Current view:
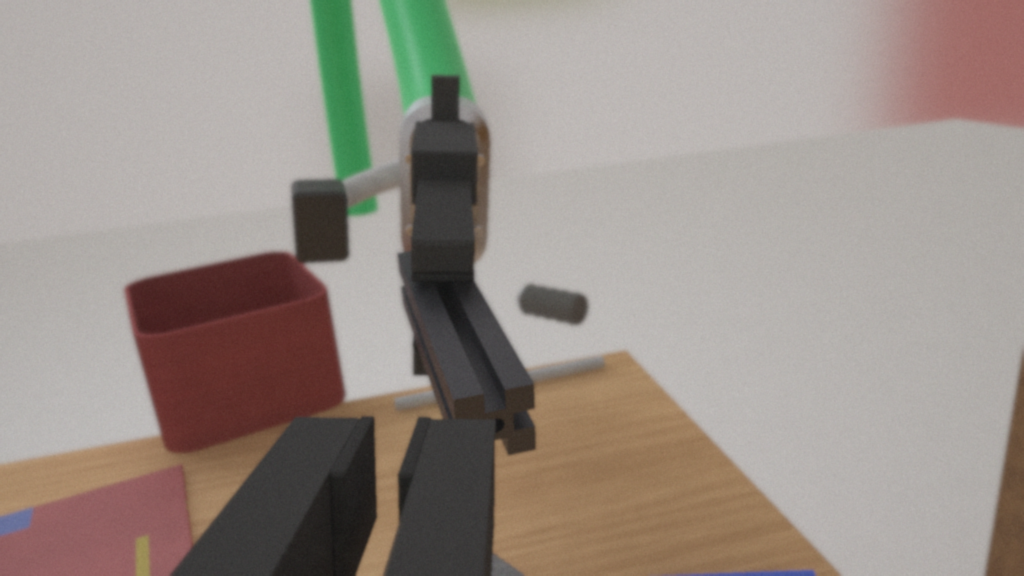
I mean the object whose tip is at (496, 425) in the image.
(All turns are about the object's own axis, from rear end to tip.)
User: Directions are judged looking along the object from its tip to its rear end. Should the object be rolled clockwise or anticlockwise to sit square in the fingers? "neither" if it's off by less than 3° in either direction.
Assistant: clockwise

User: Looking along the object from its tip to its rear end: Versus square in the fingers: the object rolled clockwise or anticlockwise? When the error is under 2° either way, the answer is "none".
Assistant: anticlockwise

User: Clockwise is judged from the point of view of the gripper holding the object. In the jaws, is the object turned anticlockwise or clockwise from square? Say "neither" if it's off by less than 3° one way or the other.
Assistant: clockwise
